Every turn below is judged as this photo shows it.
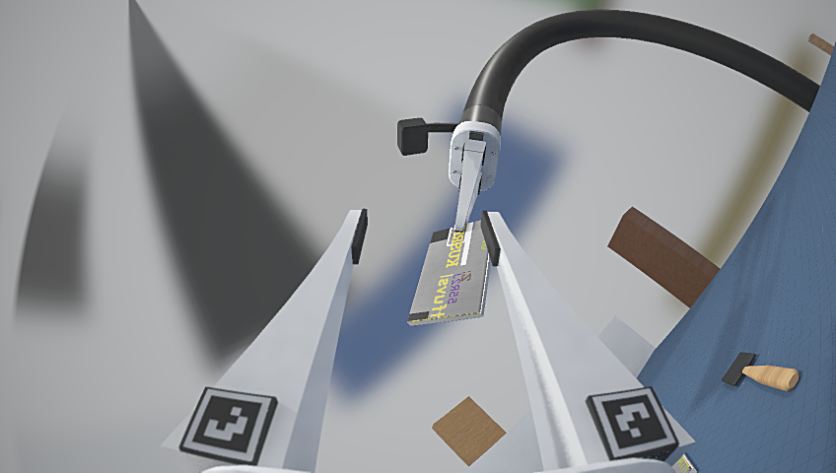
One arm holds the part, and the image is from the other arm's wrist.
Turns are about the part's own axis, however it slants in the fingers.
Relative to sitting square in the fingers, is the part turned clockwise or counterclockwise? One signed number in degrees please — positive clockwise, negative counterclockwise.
-30
